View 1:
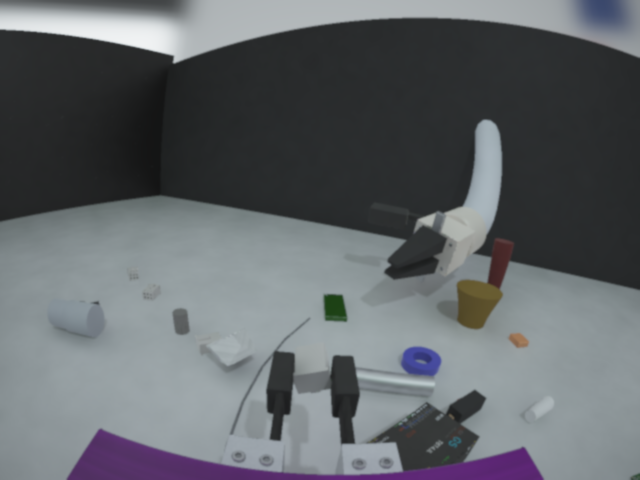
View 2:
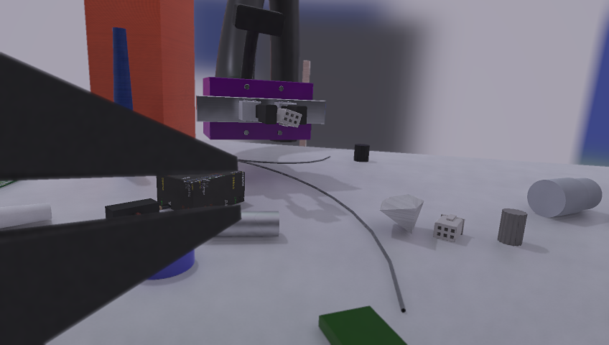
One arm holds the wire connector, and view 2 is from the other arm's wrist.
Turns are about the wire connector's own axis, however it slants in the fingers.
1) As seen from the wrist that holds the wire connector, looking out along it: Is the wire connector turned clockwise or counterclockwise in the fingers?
counterclockwise
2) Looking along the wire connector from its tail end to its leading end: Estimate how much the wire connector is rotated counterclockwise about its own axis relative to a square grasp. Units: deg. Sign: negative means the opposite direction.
16.9
